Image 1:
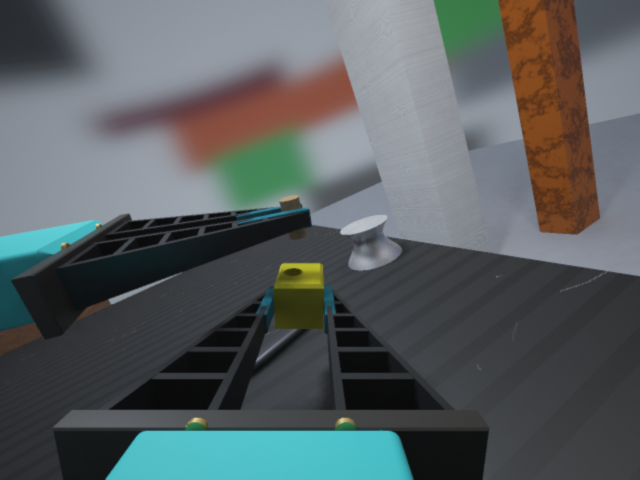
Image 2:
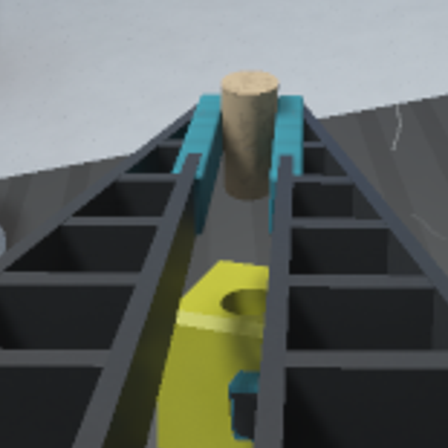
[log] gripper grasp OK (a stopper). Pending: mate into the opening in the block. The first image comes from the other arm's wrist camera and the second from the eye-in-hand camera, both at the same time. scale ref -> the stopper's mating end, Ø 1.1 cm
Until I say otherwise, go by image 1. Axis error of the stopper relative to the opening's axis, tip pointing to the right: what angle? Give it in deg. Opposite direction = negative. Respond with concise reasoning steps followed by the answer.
Tip at (298, 236)
20 mm back along its center line: (290, 204)
If it were straight, that would be at (297, 203)
The difference has a component of 7.5 px to the left
At about 1.74 px/mm, that's 7.5 / 1.74 = 4.3 mm
Its back end leans asin(4.3 / 20) = 12° that way, so its tip points to the right
Answer: 12
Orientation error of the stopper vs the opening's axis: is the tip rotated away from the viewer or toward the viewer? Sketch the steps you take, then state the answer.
If it were straight, the stopper would be seen about 74° from end-on
It's seen about 71° from end-on
Its back end leans 74 - 71 = 3° toward the viewer, so its tip points away from the viewer
Answer: away
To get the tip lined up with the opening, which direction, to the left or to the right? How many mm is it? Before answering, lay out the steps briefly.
Tip at (298, 236), opening at (293, 271)
Gap along the axis ≈ 22.4 mm
Pushed straight in, it lands at (299, 270)
Its miss has a component of 5.9 px to the right
Scale that way ≈ 1.62 px/mm
Offset = 5.9 / 1.62 = 3.6 mm
Answer: 3.6 mm left
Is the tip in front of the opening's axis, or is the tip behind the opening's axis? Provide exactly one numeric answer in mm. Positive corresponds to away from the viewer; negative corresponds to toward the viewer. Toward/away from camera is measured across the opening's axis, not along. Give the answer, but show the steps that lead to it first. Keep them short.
Image 1: tip at (298, 236), opening at (293, 271)
Image 2: tip at (249, 186), opening at (249, 301)
Let g be the gap along the axis, d the offset away from image 1's camera, and s the offset to the right in image 1
s ≈ 3.7 mm
In image 1 it looks 21.0 mm out along the axis: 0.92 g + 0.4 d = 21.0
In image 2 it looks -0.1 mm across the axis (right is positive): -0.96 d + 0.28 s = -0.1
Solving: g = 22.3 mm, d = 1.2 mm
Answer: 1.2
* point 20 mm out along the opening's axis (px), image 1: (292, 240)
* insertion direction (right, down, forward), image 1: [0.00, 0.96, 0.29]
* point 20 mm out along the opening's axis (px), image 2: (250, 204)
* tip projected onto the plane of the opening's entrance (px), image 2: (248, 292)
